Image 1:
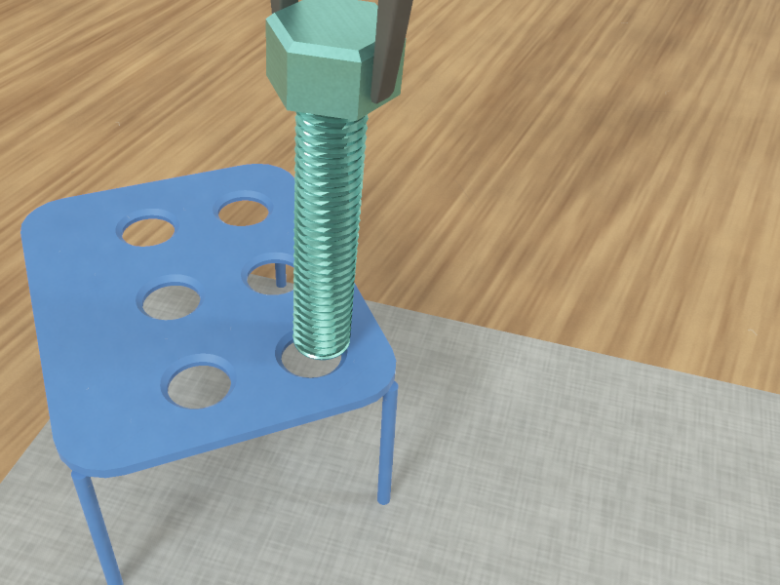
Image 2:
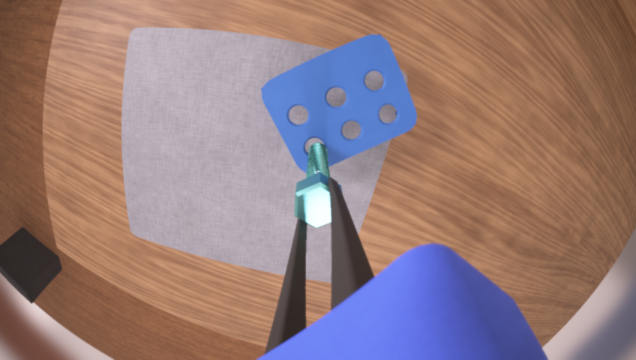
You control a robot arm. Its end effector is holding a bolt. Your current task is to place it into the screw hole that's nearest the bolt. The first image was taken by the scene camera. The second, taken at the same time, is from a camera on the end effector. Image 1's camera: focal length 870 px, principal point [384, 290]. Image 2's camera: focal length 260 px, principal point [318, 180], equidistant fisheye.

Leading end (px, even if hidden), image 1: [321, 340]
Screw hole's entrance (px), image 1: [311, 351]
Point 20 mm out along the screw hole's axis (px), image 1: [310, 308]
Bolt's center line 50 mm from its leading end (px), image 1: [326, 225]
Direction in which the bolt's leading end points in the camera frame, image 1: [-0.08, 0.73, 0.68]
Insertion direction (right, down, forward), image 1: [-0.04, 0.75, 0.66]
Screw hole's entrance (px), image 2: [314, 147]
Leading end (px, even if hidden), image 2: [317, 151]
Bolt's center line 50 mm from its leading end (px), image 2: [318, 169]
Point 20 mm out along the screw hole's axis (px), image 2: [314, 153]
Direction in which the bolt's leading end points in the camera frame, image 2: [0.00, -0.43, 0.90]
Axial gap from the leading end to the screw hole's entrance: 2.2 mm
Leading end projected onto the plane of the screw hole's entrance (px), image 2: [317, 150]
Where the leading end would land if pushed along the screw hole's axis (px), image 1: [321, 345]
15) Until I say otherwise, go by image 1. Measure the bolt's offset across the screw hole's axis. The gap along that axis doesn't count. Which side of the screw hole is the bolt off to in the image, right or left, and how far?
Right, 3.6 mm
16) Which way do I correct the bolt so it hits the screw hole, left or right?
left
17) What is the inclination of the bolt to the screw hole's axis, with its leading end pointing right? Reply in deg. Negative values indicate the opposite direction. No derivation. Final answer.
-2
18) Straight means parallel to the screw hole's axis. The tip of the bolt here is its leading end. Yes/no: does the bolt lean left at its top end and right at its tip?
no
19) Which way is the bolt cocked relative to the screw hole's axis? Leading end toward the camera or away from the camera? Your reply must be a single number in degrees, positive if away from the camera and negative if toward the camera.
1
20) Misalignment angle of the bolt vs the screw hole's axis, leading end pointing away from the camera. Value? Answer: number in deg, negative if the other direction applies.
1
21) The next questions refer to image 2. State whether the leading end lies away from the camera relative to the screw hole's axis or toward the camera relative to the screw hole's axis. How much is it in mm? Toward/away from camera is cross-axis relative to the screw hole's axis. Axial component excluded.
Away, 3.3 mm
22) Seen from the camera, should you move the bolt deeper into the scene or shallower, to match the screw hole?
Shallower
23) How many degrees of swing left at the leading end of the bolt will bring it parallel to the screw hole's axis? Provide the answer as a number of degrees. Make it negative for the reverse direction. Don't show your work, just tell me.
1
